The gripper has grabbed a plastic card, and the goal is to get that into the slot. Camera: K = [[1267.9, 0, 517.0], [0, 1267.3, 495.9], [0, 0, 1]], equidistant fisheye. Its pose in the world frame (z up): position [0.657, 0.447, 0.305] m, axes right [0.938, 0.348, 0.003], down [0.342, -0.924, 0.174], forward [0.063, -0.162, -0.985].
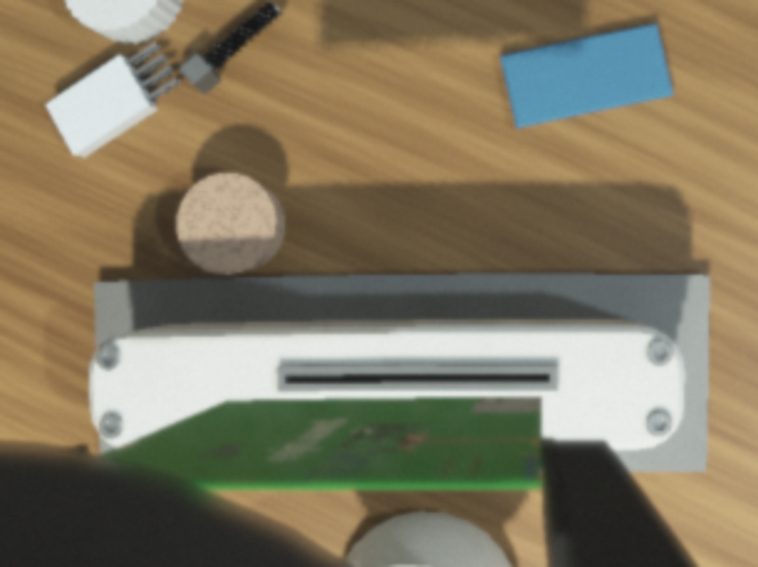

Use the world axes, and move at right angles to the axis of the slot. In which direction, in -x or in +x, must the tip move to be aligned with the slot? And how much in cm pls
+x, 0.2 cm
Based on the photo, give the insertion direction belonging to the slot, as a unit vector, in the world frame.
[0.00, 0.00, -1.00]
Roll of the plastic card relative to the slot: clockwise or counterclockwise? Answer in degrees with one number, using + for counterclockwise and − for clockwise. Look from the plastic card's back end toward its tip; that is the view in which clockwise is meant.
+0.5
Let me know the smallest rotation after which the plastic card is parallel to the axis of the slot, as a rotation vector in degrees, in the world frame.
[-1, 1, 0]
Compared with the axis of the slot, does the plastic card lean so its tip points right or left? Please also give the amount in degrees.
right, 1.4°
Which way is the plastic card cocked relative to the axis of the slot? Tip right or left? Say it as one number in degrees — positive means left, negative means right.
-1.4
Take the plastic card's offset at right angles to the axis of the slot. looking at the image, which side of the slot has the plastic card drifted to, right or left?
left
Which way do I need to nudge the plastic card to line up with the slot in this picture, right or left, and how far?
Right, 2 mm
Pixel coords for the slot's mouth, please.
[416, 378]
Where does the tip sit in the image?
[382, 399]
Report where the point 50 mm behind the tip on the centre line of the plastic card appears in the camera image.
[334, 439]
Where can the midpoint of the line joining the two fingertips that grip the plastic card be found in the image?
[310, 474]
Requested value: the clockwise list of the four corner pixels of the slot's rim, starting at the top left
[287, 375], [548, 373], [548, 382], [287, 384]
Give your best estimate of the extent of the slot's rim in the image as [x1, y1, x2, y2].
[287, 373, 548, 384]
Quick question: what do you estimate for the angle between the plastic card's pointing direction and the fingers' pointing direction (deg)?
7.3°
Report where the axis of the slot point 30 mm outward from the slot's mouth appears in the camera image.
[404, 391]
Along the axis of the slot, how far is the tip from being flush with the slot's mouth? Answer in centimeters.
Hard to tell from nearly end-on: probably 3.4 to 6.1 cm. A side view would settle it.
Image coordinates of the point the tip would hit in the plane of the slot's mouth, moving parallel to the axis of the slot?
[406, 377]
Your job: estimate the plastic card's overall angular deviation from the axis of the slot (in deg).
1.5°
